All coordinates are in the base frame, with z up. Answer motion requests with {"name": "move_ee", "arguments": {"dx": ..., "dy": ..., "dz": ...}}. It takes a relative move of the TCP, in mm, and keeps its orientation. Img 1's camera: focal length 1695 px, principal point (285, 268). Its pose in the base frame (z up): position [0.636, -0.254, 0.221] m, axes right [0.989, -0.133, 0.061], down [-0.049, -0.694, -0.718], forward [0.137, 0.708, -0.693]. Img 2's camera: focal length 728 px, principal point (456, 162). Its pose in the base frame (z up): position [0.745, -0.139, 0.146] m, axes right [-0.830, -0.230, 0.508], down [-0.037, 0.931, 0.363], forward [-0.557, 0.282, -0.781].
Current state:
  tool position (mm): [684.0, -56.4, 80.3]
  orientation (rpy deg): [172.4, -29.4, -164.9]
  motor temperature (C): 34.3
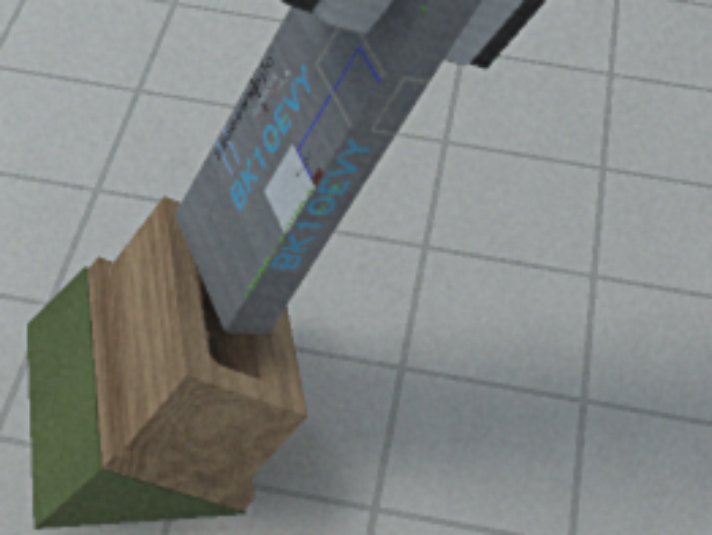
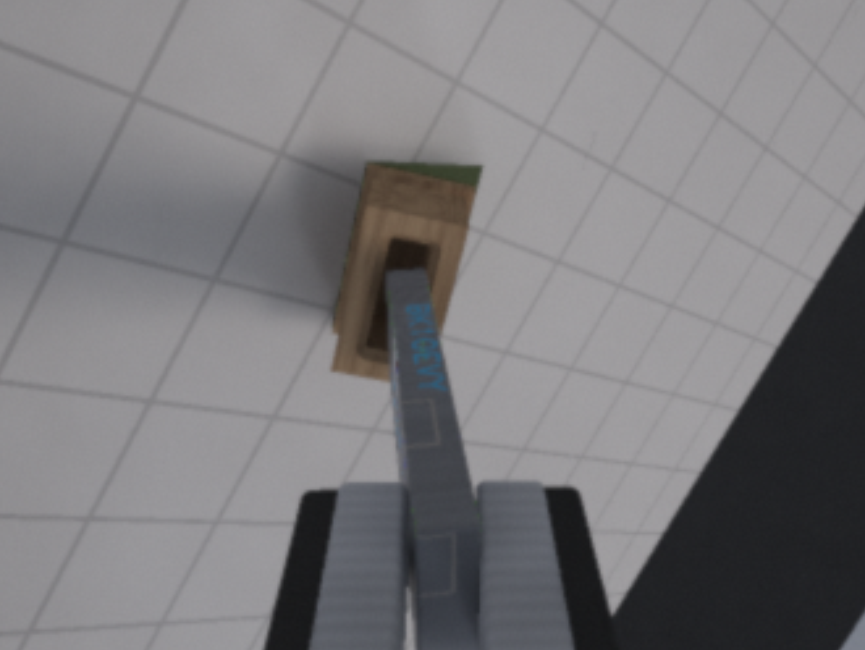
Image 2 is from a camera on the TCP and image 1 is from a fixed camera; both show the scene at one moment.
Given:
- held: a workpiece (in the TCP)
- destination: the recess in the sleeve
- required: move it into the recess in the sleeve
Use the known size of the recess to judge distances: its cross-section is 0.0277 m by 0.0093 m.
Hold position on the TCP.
{"name": "move_ee", "arguments": {"dx": 0.0, "dy": 0.0, "dz": 0.0}}
